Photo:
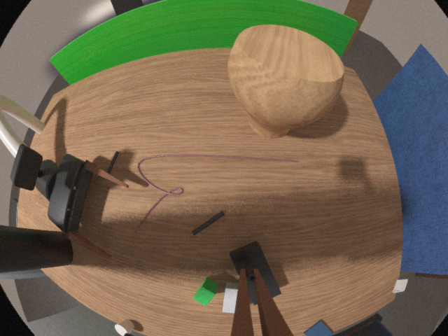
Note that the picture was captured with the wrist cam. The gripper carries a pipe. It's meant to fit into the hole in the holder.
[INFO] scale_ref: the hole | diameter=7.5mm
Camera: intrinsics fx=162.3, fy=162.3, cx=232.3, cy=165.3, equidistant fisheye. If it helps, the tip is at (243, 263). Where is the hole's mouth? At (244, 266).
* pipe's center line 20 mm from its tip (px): (246, 268)
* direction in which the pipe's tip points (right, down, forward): [-0.08, 0.34, 0.94]
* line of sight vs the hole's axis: 17.1°
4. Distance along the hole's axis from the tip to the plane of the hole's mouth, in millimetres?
Unclear at this size: about 0 to 11 mm. A closer look would settle it.
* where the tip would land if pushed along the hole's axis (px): (243, 263)
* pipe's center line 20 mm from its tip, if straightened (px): (244, 269)
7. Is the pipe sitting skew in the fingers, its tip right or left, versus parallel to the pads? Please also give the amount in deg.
left, 4.6°
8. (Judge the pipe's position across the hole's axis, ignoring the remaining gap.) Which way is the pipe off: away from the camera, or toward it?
toward
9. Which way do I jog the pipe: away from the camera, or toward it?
away
